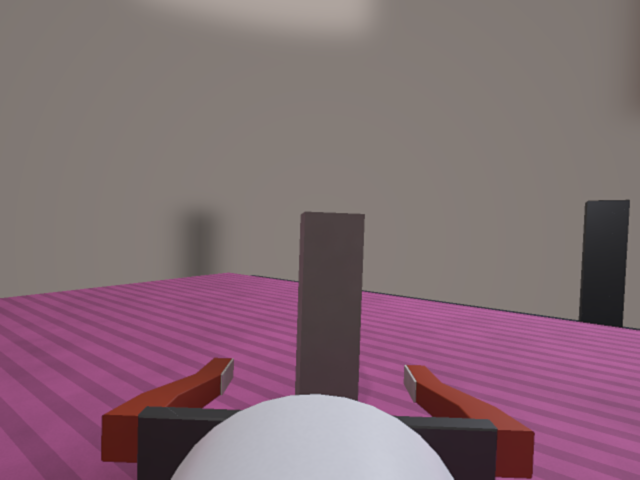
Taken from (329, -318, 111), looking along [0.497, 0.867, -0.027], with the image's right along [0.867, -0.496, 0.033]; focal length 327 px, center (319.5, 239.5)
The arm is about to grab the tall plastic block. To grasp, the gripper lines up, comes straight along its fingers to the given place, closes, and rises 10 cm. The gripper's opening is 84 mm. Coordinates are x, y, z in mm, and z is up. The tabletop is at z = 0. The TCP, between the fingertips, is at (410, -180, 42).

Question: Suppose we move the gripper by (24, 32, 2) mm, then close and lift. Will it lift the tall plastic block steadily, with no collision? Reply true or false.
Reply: true

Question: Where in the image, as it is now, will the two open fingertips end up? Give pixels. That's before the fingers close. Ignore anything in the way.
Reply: (258, 337) and (394, 342)

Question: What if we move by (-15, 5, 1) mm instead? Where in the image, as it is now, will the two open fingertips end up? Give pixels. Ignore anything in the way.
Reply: (201, 366) and (374, 373)

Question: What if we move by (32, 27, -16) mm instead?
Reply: (273, 368) and (409, 373)
